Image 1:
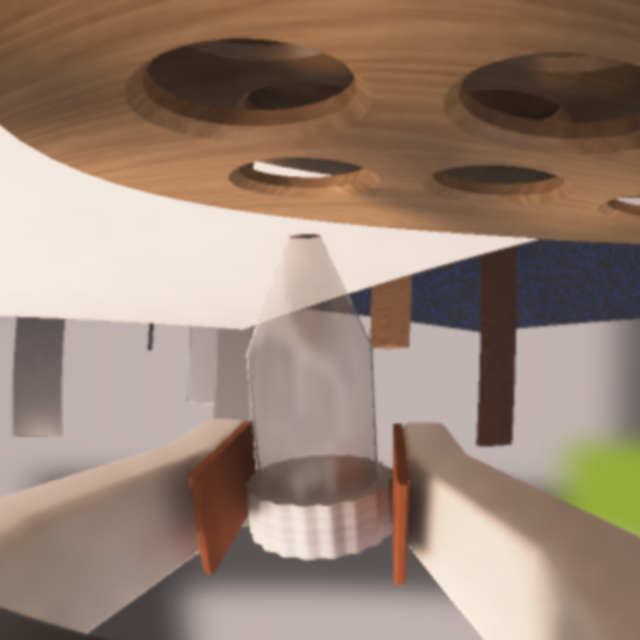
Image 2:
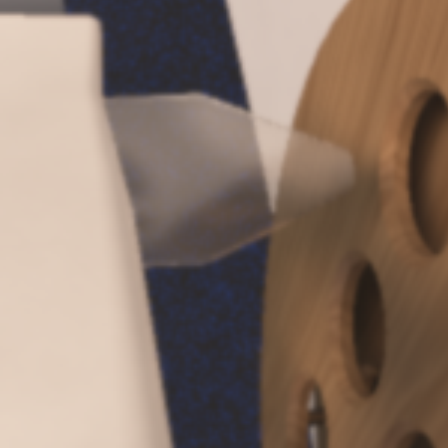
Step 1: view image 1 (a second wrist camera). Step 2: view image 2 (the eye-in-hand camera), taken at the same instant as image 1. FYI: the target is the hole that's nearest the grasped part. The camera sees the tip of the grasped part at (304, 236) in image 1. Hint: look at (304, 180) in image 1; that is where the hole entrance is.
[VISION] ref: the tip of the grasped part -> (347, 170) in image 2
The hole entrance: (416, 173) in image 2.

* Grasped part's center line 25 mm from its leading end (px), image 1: (310, 356)
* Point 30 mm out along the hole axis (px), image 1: (298, 323)
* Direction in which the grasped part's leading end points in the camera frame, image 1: [-0.04, -0.98, -0.18]
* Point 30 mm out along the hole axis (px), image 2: (239, 173)
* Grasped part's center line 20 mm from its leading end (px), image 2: (225, 177)
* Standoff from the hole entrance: 11.8 mm
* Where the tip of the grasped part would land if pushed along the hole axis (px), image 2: (413, 170)
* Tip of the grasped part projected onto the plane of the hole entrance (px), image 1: (307, 182)

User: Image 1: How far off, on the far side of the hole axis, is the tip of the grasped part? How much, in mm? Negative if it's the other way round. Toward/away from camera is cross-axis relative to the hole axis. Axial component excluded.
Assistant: 1.2

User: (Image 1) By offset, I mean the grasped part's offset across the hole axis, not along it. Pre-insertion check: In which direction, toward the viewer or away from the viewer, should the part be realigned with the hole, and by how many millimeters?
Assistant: Toward the viewer, 1.2 mm

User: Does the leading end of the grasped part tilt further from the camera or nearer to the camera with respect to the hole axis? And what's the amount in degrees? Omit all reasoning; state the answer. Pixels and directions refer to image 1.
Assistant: 1° further

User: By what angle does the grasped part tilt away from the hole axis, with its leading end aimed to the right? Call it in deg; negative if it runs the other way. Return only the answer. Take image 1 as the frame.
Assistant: -4

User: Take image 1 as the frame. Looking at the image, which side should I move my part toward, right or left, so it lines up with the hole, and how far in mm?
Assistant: Left, 0.7 mm

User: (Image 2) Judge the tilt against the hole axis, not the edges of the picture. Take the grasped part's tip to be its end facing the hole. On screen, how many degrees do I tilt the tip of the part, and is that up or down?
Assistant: 3°, down

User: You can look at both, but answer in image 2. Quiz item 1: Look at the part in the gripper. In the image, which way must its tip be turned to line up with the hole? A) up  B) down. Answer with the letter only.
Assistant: B
